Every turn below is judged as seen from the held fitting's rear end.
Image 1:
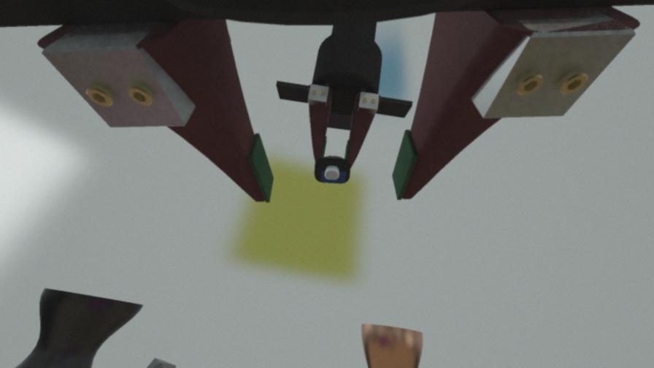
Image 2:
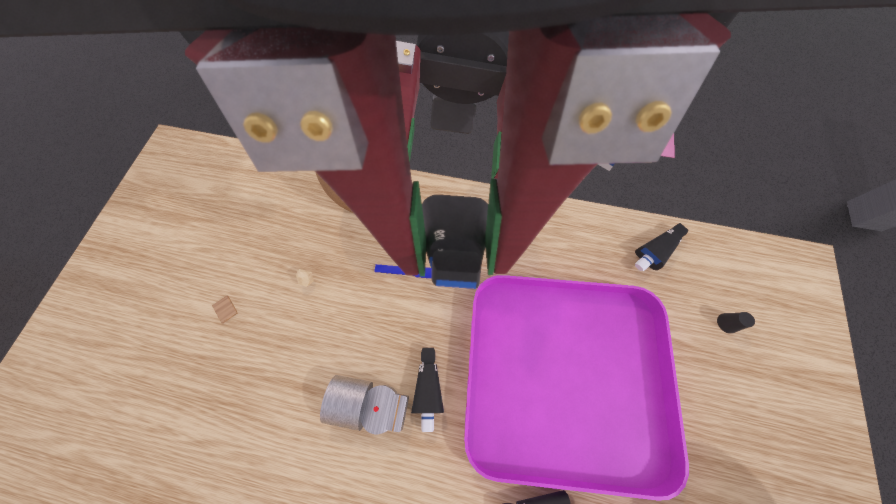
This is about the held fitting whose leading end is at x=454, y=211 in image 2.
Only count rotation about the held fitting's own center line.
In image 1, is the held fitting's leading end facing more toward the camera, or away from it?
toward
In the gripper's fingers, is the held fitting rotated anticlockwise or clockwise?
clockwise
